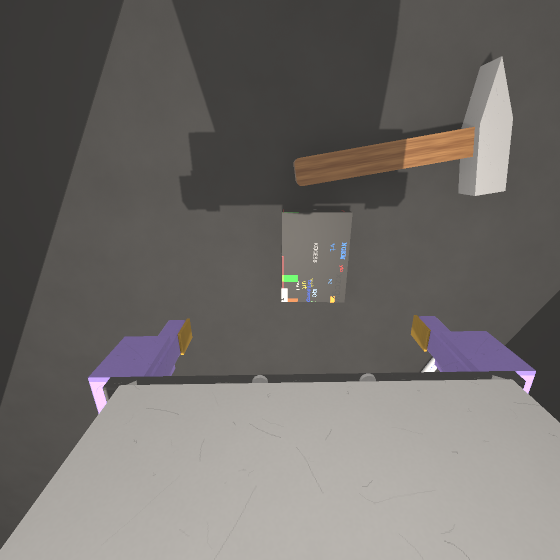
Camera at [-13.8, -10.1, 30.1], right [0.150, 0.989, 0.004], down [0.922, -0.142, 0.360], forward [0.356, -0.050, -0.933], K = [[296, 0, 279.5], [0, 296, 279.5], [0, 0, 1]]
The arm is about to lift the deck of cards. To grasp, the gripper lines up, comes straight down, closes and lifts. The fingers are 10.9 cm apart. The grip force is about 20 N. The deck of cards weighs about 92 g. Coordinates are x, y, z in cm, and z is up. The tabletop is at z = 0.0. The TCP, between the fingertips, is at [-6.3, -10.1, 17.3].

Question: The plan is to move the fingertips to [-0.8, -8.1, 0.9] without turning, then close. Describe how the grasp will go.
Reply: It's held firmly, and lifts cleanly.

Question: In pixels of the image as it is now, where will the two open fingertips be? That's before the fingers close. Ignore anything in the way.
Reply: [264, 291] and [366, 289]
